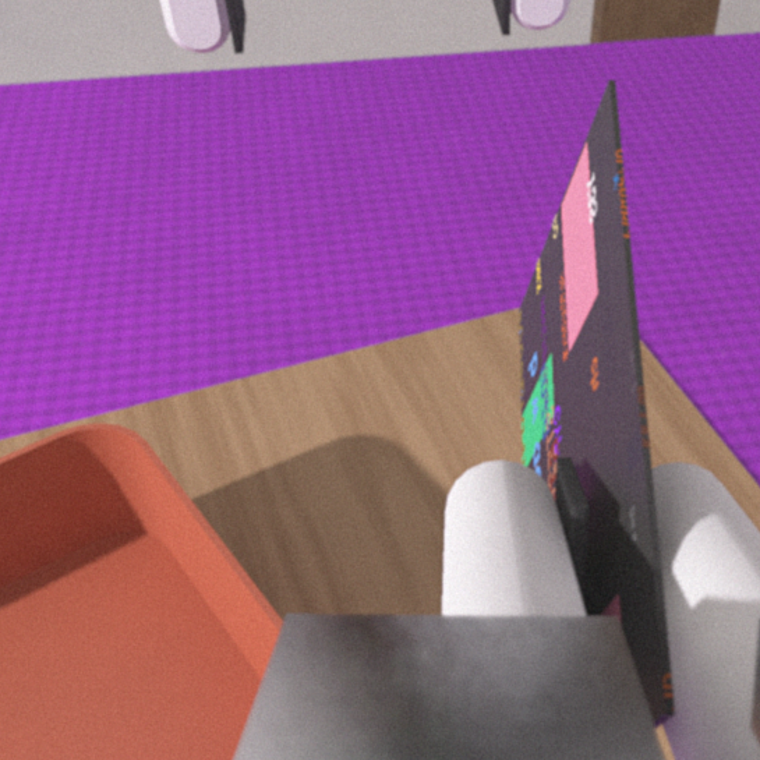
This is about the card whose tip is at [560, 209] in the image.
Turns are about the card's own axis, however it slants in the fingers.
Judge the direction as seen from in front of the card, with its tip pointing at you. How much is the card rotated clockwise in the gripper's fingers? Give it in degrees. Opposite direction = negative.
-10
